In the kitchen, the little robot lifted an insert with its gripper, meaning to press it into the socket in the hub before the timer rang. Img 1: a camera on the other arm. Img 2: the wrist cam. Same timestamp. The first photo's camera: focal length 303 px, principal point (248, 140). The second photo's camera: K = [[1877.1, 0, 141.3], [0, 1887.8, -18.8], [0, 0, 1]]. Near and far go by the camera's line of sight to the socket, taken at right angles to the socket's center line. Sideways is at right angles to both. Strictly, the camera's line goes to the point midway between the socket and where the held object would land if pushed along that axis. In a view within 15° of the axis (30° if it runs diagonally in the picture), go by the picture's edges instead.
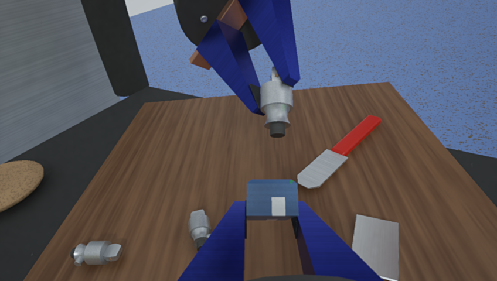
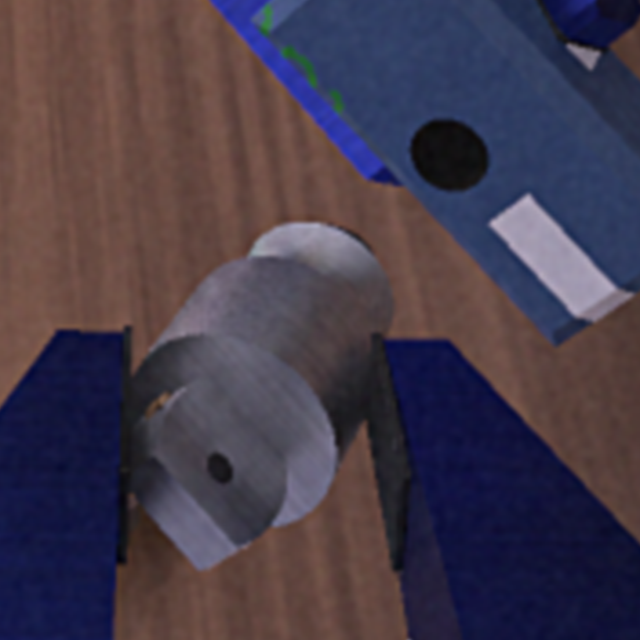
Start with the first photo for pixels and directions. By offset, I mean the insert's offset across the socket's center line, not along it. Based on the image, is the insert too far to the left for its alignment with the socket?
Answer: No
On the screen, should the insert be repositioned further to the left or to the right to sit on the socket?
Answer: It should be repositioned further to the left.
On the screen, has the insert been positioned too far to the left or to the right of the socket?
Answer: It has been positioned too far to the right.
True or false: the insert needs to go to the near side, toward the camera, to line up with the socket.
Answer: False
